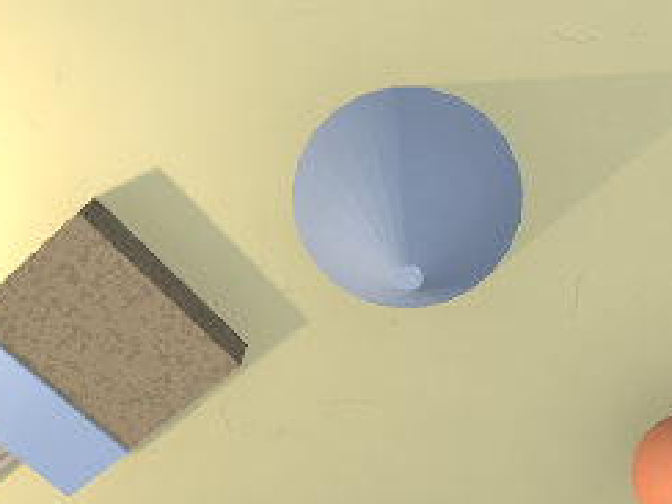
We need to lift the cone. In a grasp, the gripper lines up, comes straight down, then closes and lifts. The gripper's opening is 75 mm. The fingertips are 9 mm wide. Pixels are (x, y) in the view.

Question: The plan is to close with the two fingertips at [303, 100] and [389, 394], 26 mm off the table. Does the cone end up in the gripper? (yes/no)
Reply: no
